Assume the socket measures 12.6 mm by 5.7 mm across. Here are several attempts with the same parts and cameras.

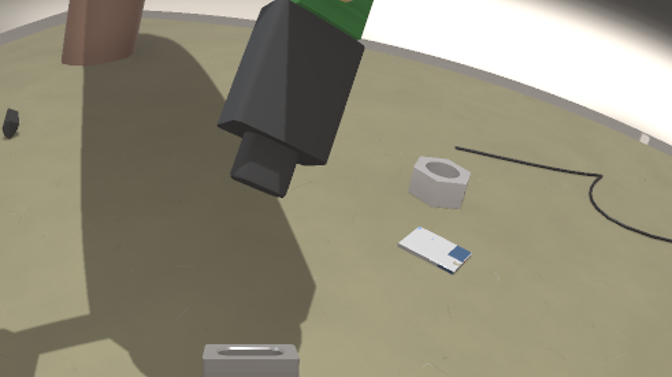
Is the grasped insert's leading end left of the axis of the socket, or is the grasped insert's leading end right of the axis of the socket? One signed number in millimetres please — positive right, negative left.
1
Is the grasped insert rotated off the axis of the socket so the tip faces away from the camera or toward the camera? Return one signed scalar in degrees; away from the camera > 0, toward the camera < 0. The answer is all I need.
-9
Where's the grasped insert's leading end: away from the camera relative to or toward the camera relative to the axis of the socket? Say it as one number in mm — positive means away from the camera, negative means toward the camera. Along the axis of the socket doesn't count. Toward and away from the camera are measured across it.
1
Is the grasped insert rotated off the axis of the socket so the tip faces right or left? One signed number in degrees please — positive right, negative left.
-18
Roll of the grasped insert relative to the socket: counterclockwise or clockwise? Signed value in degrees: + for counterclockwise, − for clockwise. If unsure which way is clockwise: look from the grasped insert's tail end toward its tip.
25

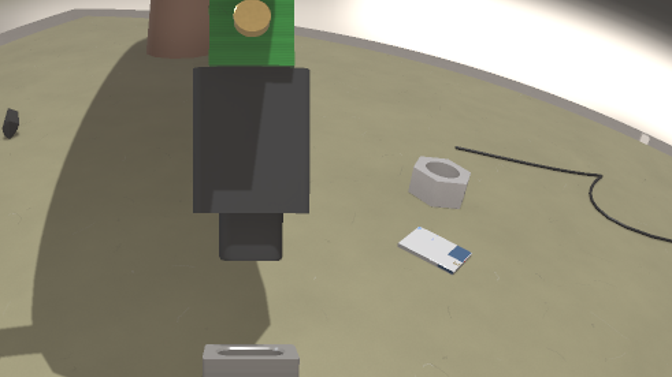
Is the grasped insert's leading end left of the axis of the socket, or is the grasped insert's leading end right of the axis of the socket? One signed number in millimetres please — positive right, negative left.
0
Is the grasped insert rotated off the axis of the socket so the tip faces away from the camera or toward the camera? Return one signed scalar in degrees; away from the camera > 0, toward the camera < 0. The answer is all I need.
0
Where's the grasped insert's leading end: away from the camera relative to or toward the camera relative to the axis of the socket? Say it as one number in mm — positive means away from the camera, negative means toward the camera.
0
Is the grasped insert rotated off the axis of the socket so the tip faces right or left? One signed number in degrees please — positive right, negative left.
0
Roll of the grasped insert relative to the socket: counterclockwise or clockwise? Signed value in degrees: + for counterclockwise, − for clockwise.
0

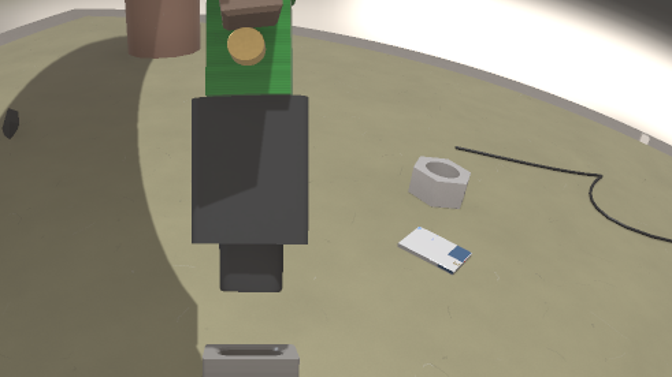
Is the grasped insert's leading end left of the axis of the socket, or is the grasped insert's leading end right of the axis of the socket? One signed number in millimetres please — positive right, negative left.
0
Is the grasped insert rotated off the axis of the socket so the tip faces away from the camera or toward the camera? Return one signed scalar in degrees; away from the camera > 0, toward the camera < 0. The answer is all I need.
-2
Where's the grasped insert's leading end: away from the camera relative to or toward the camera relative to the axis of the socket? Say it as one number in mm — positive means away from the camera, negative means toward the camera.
-2
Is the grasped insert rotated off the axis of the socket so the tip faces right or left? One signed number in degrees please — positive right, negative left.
0
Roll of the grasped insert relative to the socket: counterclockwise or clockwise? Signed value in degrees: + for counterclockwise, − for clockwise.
-7
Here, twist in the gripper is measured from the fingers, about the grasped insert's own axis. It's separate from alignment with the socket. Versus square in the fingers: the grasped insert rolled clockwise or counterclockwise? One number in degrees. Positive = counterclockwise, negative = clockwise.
-7

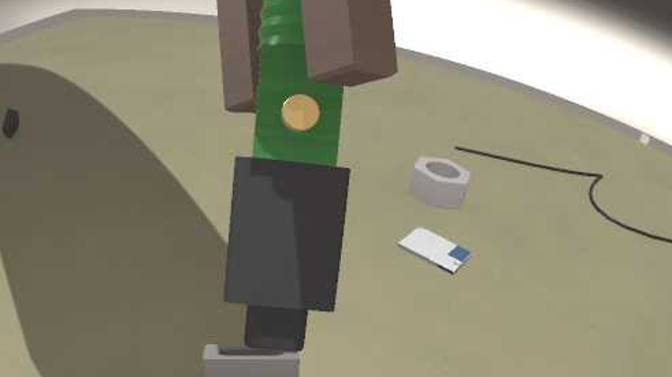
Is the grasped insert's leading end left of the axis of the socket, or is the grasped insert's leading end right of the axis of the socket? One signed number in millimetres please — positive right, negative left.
4
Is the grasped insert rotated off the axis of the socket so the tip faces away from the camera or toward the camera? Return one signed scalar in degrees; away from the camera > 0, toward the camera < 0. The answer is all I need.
1
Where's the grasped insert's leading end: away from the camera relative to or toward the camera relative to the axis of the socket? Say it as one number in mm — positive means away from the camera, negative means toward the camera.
1
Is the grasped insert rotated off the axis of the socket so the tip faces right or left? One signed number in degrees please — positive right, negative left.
-5
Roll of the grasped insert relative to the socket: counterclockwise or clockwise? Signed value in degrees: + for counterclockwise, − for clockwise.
-1
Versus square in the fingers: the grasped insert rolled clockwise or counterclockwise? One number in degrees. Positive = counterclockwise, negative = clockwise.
-30

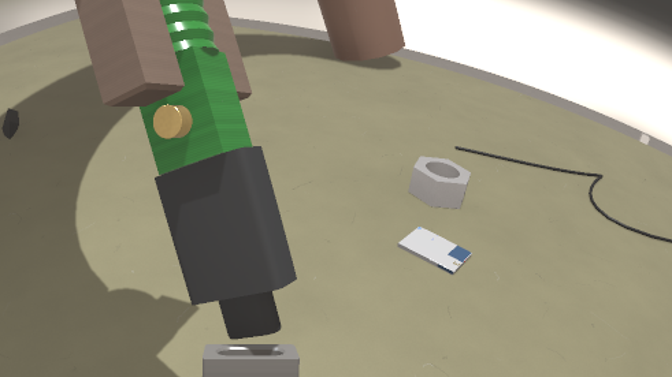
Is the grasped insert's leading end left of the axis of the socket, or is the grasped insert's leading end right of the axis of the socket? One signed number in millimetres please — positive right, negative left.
1
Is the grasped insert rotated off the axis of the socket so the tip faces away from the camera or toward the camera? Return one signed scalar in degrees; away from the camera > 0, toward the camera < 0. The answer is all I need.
0
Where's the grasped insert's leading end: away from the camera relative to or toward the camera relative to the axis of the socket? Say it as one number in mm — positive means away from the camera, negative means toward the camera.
5
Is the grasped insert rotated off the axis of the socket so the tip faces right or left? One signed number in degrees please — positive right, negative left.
15
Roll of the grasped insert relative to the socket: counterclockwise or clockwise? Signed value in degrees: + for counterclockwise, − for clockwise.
-29
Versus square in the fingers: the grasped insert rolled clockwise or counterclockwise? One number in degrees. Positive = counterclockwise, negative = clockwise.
0

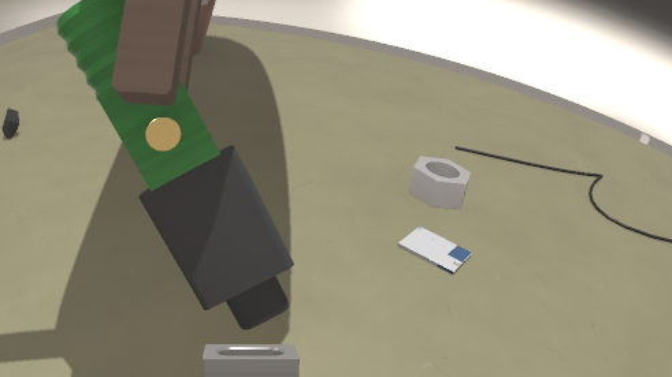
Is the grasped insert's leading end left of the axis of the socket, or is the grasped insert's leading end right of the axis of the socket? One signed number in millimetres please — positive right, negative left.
3
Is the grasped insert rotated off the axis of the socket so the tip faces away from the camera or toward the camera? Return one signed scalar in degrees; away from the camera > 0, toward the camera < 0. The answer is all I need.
12
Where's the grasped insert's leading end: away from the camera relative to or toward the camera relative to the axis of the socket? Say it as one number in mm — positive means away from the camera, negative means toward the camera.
13
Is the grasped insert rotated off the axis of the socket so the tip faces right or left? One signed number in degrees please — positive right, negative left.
27
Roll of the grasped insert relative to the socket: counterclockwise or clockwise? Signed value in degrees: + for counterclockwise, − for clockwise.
3
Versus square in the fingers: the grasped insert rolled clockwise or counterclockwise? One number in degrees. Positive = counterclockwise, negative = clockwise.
-3
